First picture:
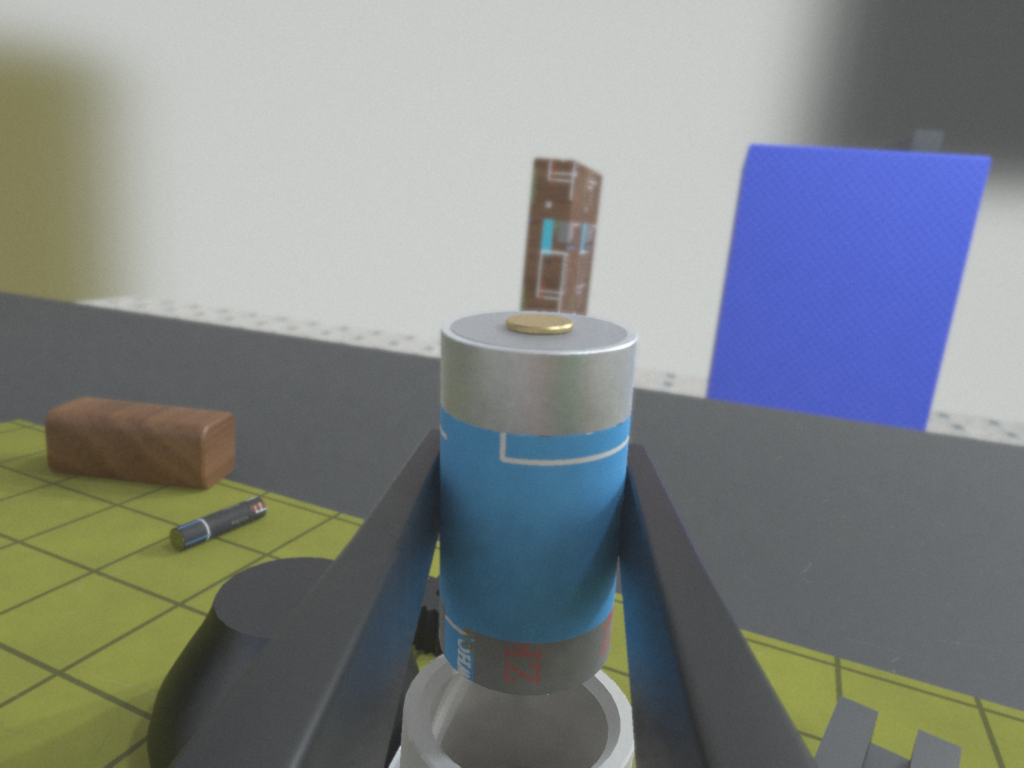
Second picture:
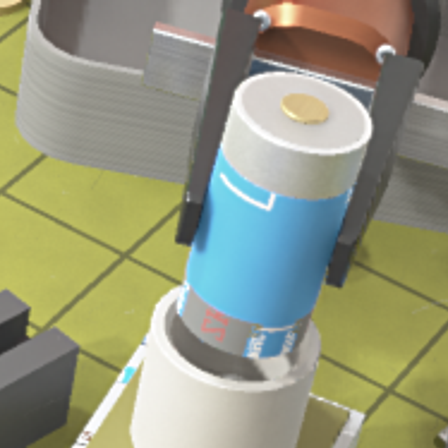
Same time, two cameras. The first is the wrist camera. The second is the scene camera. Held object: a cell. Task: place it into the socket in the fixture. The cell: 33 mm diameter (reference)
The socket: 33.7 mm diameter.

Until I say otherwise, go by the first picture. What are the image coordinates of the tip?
(524, 636)
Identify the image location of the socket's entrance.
(520, 706)
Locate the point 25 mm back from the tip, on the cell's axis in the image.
(530, 520)
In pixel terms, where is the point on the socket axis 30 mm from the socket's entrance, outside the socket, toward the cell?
(535, 562)
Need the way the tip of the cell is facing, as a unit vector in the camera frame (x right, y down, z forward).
[-0.03, 0.96, 0.29]
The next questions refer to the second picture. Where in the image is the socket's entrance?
(237, 332)
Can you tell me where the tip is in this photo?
(241, 316)
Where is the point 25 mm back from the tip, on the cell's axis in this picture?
(266, 235)
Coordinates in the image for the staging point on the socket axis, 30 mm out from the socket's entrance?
(258, 239)
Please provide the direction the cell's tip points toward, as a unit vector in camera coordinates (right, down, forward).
[-0.20, 0.71, 0.67]
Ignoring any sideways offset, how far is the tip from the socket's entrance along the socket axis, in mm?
10.7 mm
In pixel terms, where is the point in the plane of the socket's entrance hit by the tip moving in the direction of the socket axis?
(234, 349)
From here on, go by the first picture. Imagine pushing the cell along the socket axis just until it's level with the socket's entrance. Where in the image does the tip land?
(519, 683)
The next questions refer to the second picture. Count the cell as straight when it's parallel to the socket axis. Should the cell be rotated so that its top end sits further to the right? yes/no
no
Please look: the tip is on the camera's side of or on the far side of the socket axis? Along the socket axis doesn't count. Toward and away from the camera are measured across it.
camera's side
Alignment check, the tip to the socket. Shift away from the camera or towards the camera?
away
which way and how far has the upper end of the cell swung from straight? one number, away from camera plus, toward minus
+3°
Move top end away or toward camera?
toward
